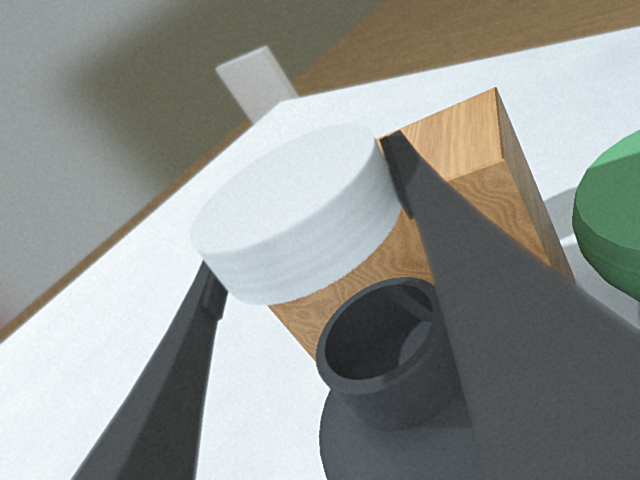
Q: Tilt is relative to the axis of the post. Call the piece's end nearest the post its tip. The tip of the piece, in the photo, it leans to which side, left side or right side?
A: left
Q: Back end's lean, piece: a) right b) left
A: a
